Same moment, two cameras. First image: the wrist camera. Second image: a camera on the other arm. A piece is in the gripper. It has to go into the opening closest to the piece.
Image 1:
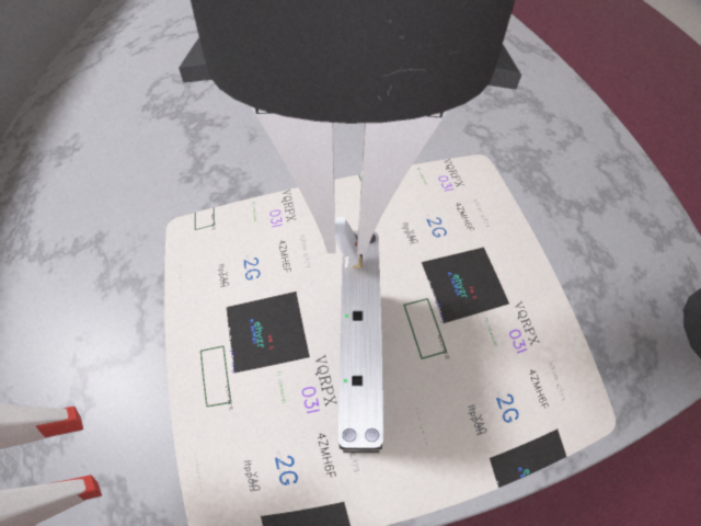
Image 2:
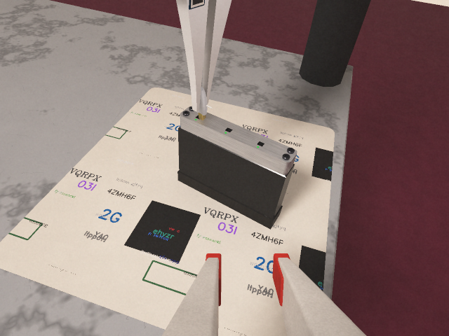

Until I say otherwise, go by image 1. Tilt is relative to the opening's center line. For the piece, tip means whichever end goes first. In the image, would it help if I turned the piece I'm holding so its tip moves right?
No

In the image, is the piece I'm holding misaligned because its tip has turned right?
Yes

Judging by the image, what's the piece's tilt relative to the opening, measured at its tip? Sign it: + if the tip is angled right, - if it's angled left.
12°

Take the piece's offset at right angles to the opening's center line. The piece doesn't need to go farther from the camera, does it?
Yes, it does.
